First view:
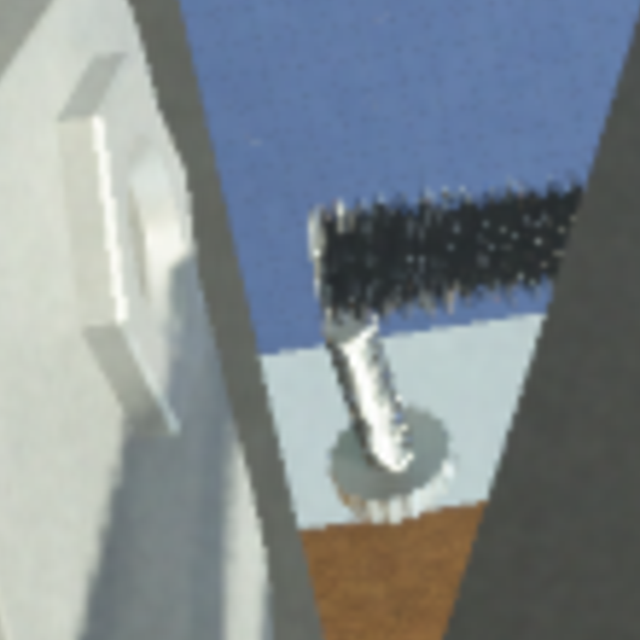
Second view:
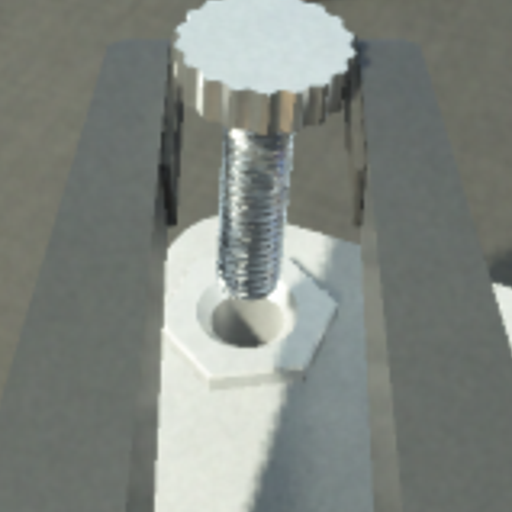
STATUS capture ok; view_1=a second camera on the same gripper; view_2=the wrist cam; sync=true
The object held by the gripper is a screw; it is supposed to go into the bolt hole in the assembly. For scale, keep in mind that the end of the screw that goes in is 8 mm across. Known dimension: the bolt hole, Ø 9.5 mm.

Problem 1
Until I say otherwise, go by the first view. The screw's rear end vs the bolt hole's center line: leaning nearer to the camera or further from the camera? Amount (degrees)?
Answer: 4° further
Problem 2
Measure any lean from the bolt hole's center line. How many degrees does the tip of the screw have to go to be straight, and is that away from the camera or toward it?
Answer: 4°, away from the camera
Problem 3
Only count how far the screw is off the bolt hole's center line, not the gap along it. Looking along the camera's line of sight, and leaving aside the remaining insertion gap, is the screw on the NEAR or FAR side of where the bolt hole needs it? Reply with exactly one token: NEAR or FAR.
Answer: NEAR
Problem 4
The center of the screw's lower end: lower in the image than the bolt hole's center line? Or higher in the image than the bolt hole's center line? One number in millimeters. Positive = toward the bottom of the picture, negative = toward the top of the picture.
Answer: 3.0
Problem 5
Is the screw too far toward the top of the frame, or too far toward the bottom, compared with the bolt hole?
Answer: Too far toward the bottom
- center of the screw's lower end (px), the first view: (319, 266)
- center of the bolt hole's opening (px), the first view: (157, 240)
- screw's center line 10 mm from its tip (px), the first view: (486, 245)
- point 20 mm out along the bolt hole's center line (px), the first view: (483, 191)
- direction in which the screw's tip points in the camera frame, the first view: [-0.99, 0.13, -0.08]
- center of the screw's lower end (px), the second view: (248, 279)
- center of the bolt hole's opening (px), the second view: (247, 310)
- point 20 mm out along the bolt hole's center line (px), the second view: (246, 195)
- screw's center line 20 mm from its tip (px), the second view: (257, 151)
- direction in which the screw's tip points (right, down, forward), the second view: [-0.06, 0.80, 0.60]
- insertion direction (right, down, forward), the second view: [0.00, 0.78, 0.62]
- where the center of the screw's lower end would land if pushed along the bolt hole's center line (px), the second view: (248, 334)
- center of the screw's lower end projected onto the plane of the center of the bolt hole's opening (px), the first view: (154, 291)
